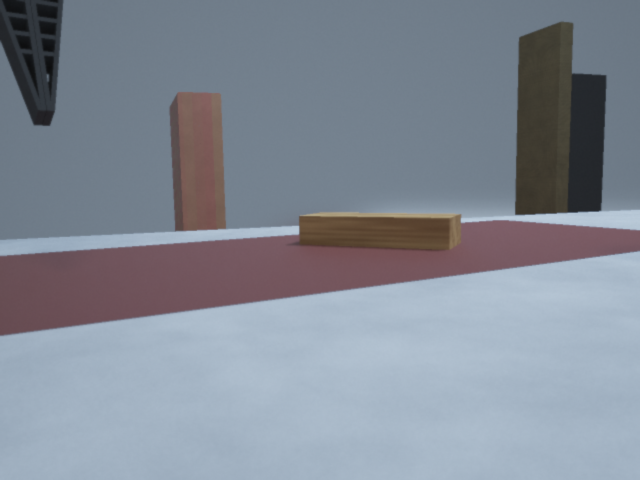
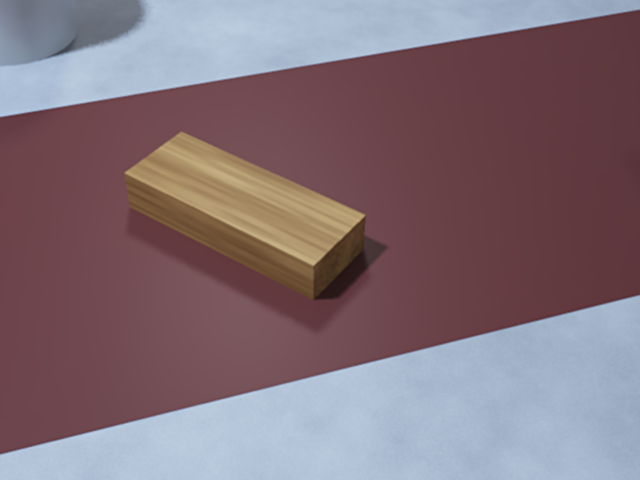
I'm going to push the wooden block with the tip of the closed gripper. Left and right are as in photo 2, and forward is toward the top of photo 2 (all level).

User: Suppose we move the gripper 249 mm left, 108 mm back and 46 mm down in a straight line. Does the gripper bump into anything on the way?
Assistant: No.
